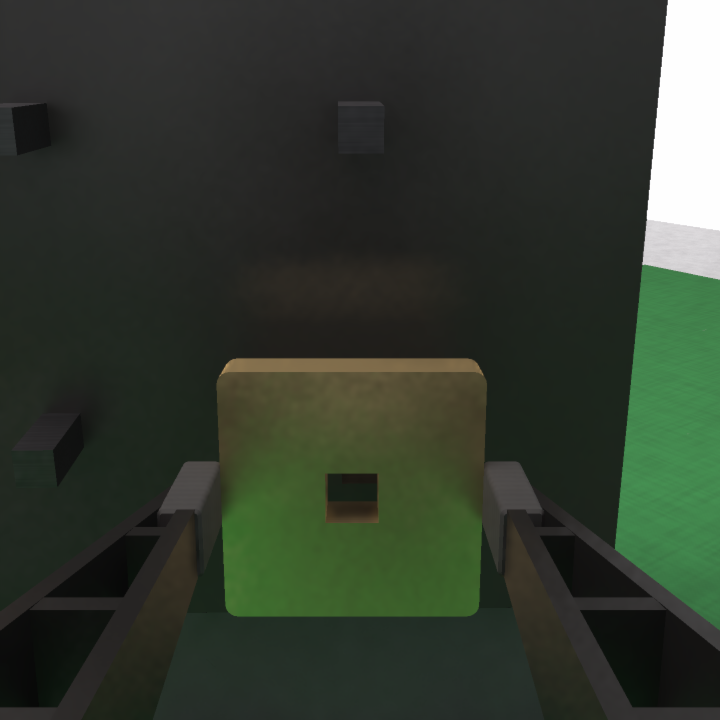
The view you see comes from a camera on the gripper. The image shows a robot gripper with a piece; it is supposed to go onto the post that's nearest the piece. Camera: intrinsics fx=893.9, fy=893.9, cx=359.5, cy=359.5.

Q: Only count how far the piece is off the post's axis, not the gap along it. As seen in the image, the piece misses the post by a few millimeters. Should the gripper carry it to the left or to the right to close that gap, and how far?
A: To the right, 1.8 mm
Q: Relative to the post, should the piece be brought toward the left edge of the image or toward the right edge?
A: It should be brought toward the right edge.
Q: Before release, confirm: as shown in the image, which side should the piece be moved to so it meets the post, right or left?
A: Right
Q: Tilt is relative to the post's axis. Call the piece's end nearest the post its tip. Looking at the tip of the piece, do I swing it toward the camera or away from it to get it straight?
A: Toward
